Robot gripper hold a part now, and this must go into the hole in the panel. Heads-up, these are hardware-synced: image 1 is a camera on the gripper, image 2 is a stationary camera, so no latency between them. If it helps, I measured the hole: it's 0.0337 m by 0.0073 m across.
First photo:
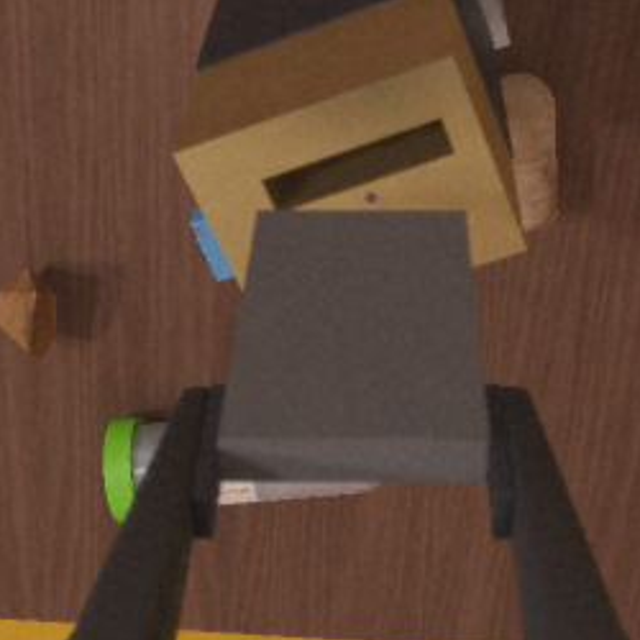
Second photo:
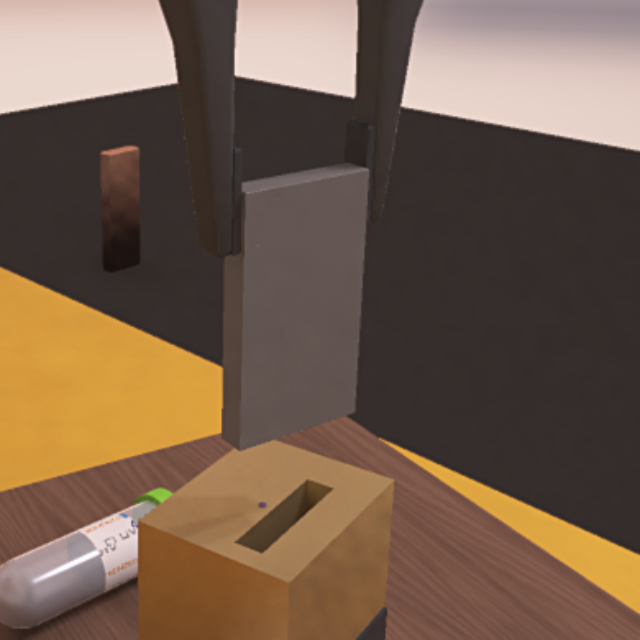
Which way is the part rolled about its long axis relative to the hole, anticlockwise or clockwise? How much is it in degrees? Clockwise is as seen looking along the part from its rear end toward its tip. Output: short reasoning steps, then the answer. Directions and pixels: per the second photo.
Across its tip, its midline runs from (230, 445) to (345, 407)
Matched to the hole, that would run from (250, 455) to (324, 399)
So it's rolled about 21° clockwise
=> Clockwise, 21 deg
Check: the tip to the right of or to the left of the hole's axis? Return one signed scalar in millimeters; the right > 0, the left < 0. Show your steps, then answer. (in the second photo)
Tip at (289, 425), hole at (286, 514)
Gap along the axis ≈ 24.1 mm
Pushed straight in, it lands at (286, 518)
Its miss has a component of 0.0 px to the left
Scale that way ≈ 4.33 px/mm
Offset = 0.0 / 4.33 = 0.0 mm
=> 0.0
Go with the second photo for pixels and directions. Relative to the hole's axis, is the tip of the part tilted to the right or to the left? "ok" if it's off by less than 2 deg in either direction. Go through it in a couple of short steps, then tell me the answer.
Tip at (289, 425)
50 mm back along its center line: (297, 214)
If it were straight, that would be at (297, 214)
The difference has a component of 0.0 px to the left
At about 4.78 px/mm, that's 0.0 / 4.78 = 0.0 mm
Its rear end leans asin(0.0 / 50) = 0° that way
=> ok
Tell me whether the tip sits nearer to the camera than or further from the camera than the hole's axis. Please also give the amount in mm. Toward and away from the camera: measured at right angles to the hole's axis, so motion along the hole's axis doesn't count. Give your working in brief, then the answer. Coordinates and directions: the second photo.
The second photo: tip at (289, 425), hole at (286, 514)
The first photo: tip at (361, 228), hole at (357, 166)
Let g be the gap along the axis, d the offset away from the second photo's camera, and s the offset to the right in the second photo
s ≈ 0.0 mm
In the second photo it looks 19.4 mm out along the axis: 0.85 g + 0.53 d = 19.4
In the first photo it looks 1.1 mm across the axis (right is positive): -0.61 d - 0.79 s = 1.1
Solving: g = 23.9 mm, d = -1.8 mm
=> Nearer, 1.8 mm
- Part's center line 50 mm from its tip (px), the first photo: (355, 421)
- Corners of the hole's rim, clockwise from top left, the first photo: (260, 180), (441, 117), (455, 153), (277, 214)
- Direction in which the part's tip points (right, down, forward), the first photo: [0.00, -0.49, 0.87]
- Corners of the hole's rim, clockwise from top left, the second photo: (234, 542), (307, 479), (334, 488), (262, 553)
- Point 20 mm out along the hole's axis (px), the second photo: (289, 438)
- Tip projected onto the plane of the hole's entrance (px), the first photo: (364, 159)
